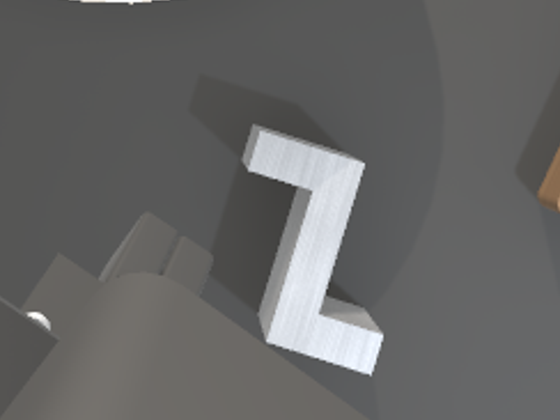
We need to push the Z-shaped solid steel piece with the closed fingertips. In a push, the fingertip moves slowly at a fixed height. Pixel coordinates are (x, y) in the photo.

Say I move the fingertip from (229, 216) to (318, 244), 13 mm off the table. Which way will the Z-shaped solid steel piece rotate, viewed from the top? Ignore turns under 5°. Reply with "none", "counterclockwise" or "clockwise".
none
